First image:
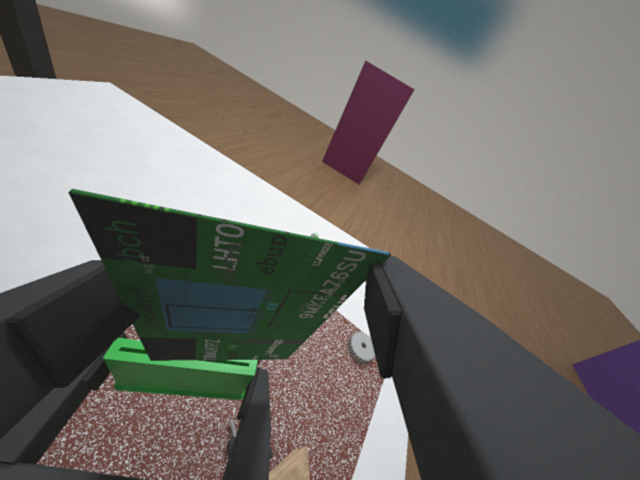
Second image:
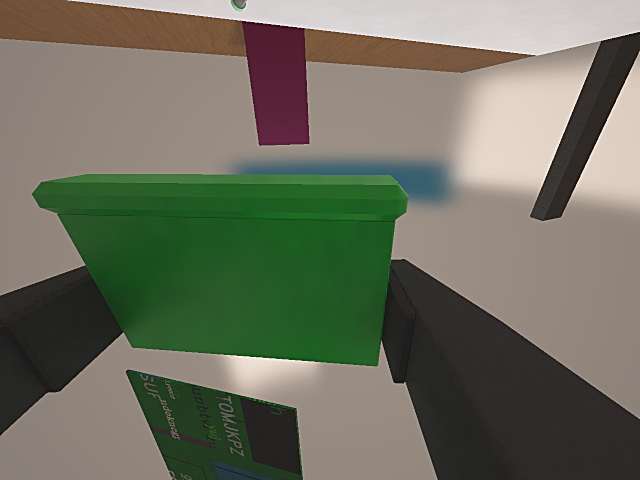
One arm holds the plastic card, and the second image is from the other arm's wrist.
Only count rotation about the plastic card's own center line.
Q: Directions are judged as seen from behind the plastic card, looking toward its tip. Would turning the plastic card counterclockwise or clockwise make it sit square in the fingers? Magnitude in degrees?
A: Clockwise, 5°
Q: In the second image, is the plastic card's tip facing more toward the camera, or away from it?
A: Toward
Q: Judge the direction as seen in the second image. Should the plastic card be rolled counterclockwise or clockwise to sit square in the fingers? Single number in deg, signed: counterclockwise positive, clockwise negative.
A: 5
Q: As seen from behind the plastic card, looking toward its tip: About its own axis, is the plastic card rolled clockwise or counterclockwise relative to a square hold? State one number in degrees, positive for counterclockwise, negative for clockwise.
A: 5
